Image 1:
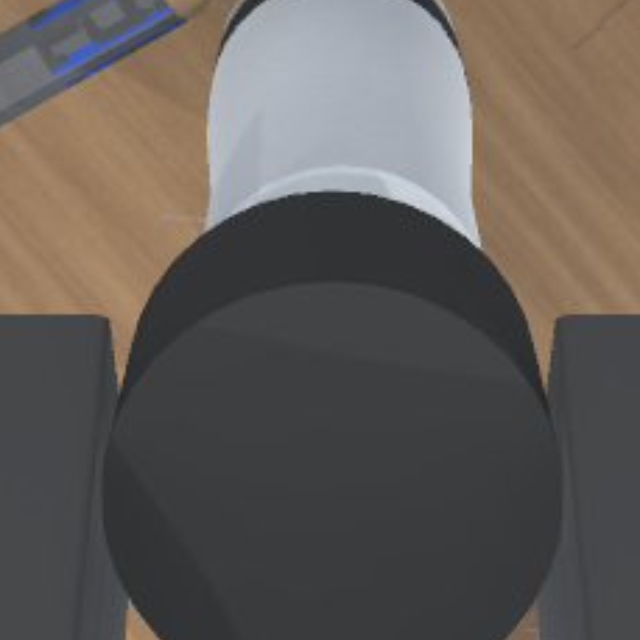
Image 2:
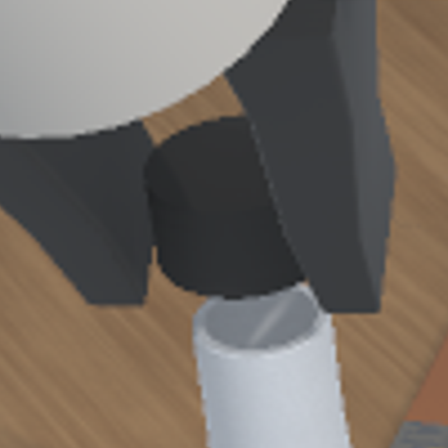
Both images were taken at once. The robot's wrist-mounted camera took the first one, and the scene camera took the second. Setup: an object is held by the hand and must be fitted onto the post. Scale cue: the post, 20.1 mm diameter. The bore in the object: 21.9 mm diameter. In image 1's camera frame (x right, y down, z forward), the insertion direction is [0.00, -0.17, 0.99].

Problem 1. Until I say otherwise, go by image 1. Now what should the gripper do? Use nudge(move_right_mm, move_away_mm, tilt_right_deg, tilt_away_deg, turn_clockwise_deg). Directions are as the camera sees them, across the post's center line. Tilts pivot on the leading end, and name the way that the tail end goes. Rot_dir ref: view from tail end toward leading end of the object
nudge(0.6, 0.0, 0, 0, 0)
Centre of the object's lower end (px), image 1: (332, 384)
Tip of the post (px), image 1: (341, 308)
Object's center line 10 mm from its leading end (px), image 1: (332, 459)
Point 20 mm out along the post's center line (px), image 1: (343, 445)
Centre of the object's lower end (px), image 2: (246, 249)
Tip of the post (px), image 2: (260, 316)
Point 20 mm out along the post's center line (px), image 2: (244, 201)
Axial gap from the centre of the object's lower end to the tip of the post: 11.7 mm
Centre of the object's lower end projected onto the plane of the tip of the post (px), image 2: (256, 316)
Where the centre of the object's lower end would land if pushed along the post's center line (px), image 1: (332, 309)
